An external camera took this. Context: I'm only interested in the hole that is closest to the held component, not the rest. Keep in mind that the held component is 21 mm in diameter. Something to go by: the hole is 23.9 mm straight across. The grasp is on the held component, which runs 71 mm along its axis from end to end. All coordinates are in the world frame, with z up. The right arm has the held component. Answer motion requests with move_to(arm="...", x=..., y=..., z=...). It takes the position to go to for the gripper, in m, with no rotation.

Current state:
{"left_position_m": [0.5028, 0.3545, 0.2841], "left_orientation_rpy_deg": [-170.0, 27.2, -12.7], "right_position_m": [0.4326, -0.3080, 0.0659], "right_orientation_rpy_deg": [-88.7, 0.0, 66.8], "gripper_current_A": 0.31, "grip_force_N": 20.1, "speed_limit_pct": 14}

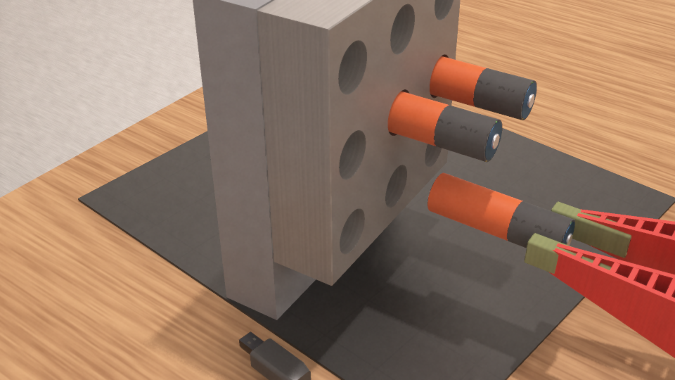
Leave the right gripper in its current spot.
move_to(arm="right", x=0.4326, y=-0.3080, z=0.0659)
